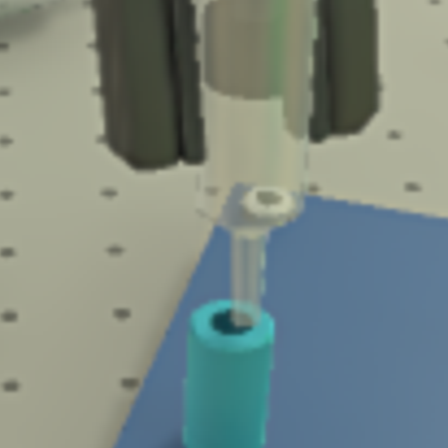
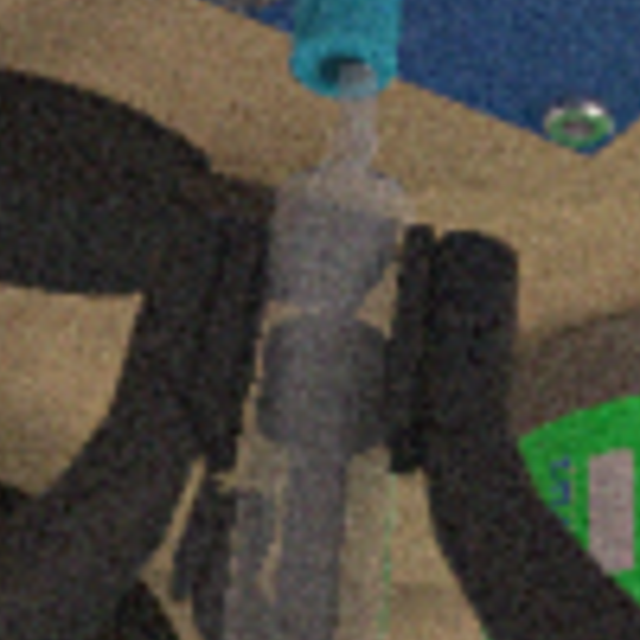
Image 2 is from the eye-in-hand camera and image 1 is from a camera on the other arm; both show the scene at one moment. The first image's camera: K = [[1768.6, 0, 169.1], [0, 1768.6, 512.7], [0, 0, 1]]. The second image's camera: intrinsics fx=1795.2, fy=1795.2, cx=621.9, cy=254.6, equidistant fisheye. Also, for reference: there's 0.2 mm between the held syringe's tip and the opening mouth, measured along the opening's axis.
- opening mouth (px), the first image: (231, 322)
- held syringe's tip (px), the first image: (245, 319)
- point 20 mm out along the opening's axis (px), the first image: (243, 144)
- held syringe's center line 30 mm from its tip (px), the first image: (255, 30)
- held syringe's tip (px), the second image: (359, 74)
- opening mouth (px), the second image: (341, 70)
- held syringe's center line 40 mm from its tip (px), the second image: (313, 533)
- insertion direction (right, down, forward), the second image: [-0.01, -0.85, 0.53]
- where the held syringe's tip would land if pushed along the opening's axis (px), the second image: (359, 72)
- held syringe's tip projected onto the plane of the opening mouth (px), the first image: (245, 321)
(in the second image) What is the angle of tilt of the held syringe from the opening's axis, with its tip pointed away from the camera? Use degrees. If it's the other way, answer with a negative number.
4
